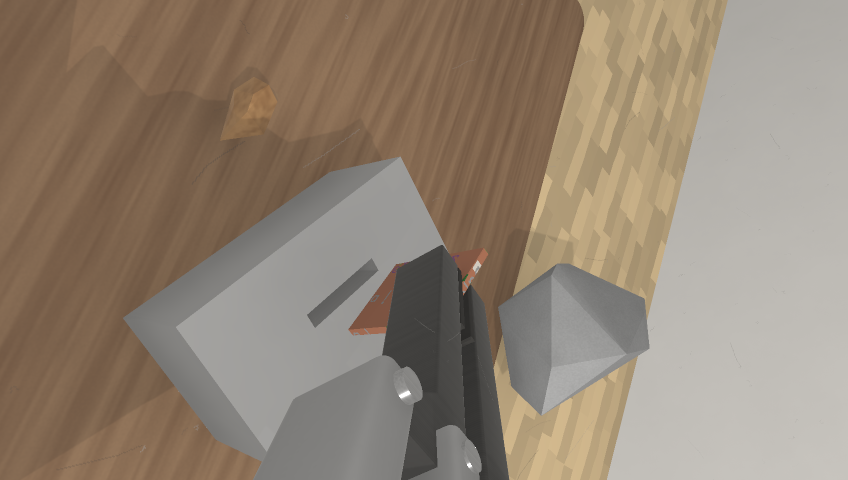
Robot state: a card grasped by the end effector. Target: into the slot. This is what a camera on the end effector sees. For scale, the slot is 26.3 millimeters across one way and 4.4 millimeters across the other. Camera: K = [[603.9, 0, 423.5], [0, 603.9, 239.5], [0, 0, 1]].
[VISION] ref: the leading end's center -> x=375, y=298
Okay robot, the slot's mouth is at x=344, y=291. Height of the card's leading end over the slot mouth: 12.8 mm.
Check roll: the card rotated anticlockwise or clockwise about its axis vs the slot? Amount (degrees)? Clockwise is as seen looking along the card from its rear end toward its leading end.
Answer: Anticlockwise, 8.0°

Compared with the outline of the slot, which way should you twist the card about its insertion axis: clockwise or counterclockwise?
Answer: Twist it clockwise.

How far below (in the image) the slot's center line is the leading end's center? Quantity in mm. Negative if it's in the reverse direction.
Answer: +1.5

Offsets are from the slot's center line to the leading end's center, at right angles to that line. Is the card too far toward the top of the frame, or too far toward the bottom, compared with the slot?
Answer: Too far toward the bottom

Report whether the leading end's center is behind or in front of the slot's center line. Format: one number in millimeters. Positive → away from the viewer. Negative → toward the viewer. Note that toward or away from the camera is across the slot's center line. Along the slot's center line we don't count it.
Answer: +0.7

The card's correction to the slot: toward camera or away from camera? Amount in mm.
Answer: Toward camera, 0.7 mm.

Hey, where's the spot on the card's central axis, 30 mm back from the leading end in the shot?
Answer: x=458, y=287

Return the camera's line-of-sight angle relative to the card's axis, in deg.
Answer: 39.1°

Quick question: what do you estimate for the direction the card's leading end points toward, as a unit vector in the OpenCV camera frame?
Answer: [-0.69, 0.15, 0.71]

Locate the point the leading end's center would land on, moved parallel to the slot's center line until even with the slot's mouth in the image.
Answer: x=346, y=297
